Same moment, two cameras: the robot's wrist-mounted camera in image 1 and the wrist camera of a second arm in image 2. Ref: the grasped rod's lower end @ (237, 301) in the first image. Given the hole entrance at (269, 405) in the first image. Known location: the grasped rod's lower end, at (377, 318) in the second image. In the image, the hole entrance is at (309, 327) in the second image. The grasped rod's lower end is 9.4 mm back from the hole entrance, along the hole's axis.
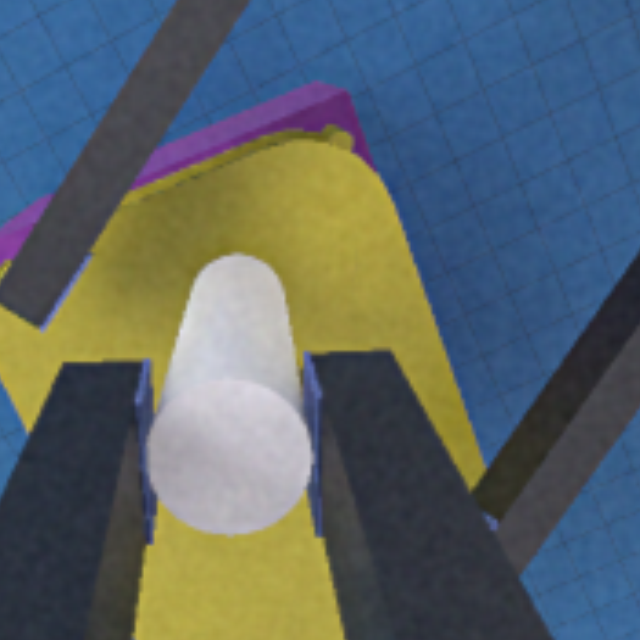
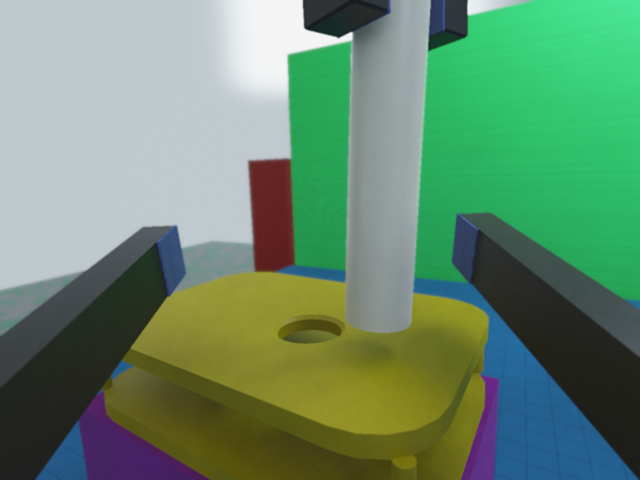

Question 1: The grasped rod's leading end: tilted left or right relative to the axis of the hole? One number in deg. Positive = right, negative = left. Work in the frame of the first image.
+1
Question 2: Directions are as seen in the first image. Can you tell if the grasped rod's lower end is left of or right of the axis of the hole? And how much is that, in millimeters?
left, 4.6 mm
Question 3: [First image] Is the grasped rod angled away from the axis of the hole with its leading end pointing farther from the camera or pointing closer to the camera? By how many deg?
farther, 2°
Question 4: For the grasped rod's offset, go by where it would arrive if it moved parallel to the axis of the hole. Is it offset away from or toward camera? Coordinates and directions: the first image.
Toward
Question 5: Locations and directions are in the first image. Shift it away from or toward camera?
Away
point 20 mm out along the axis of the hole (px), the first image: (273, 438)
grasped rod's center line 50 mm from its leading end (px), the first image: (234, 366)
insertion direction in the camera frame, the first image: [-0.01, -0.34, 0.94]
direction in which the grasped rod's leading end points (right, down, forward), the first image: [0.01, -0.31, 0.95]
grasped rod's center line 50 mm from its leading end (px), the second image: (385, 141)
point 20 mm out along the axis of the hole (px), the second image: (307, 270)
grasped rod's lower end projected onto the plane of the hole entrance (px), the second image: (377, 348)
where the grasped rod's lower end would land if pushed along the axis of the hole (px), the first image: (237, 291)
